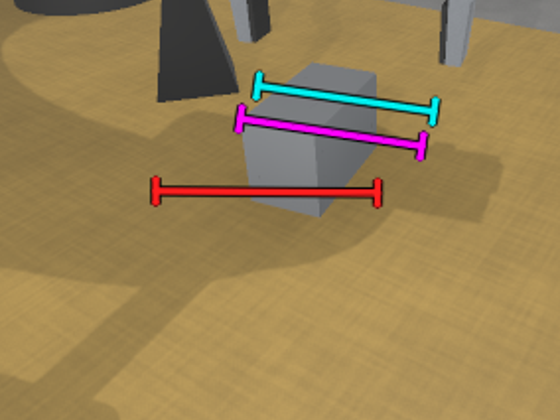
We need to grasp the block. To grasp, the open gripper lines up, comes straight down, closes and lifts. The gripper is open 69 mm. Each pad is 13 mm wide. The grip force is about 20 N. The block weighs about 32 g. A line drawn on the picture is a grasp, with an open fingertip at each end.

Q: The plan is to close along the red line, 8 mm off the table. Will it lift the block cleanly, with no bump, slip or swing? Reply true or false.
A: false
